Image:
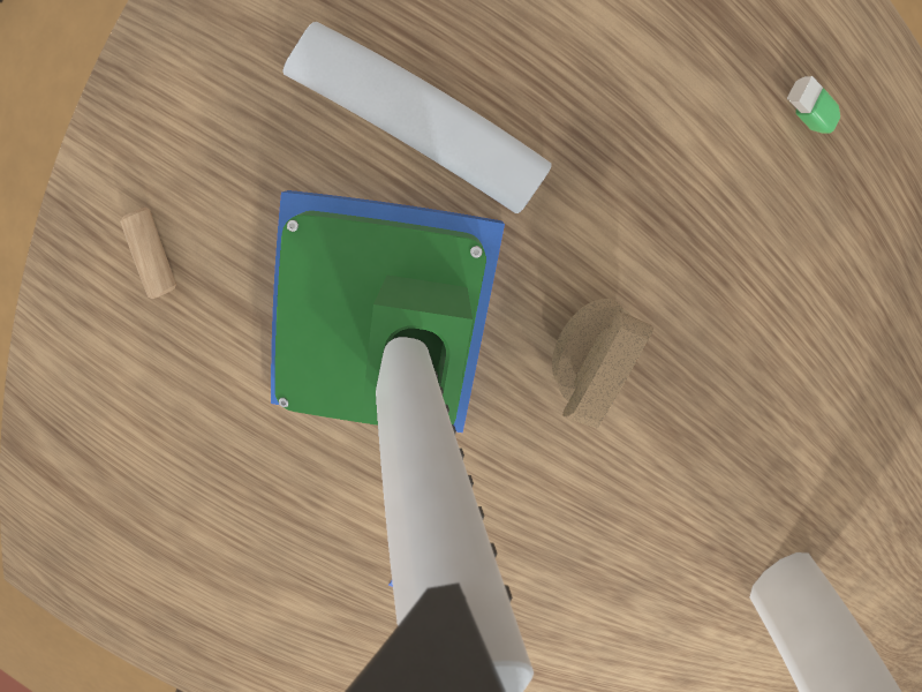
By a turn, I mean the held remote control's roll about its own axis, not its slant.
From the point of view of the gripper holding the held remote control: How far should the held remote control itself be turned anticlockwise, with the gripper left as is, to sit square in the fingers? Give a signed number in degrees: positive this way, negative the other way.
28
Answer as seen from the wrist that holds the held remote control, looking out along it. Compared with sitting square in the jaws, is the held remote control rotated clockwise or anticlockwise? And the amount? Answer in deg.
28° clockwise
